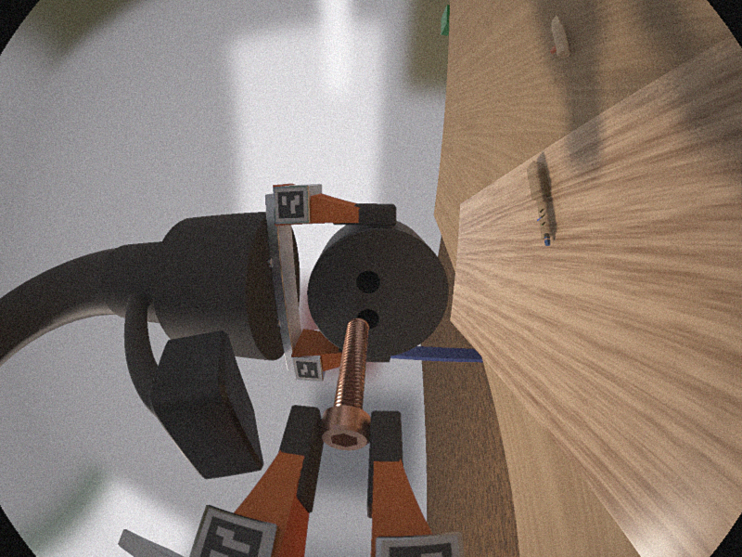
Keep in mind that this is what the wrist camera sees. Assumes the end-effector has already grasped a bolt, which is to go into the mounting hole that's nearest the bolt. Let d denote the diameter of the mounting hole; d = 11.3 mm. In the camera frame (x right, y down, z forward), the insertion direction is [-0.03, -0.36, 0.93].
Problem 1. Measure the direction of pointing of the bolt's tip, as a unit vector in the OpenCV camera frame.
[0.03, -0.45, 0.89]

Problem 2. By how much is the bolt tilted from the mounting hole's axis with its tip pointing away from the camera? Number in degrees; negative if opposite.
-5.6

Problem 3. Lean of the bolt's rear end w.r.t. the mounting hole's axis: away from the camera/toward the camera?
Away

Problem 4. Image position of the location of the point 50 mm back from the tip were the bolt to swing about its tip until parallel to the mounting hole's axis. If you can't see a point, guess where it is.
(355, 408)

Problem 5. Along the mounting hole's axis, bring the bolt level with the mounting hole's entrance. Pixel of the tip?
(358, 317)

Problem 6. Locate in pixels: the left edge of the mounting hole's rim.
(356, 319)

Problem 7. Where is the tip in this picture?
(358, 326)

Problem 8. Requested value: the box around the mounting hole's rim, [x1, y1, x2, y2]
[356, 309, 379, 329]

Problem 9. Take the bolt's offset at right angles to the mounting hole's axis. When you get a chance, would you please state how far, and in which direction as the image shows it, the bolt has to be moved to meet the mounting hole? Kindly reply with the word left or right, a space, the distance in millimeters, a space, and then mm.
right 4.8 mm

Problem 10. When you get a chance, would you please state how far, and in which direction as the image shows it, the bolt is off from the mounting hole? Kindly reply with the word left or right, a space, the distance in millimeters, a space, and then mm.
left 4.8 mm

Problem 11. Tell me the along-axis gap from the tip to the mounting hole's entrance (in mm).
8.8 mm

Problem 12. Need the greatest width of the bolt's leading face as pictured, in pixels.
21 px

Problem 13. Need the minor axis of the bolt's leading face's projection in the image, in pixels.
17 px

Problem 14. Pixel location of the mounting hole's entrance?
(368, 319)

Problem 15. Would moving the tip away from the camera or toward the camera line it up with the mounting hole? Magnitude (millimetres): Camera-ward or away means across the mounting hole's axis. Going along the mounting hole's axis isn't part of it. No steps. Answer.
Away, 1.3 mm

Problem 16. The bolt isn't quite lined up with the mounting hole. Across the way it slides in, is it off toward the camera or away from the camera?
toward

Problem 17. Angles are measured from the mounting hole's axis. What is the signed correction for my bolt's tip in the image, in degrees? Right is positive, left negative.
-3.4°
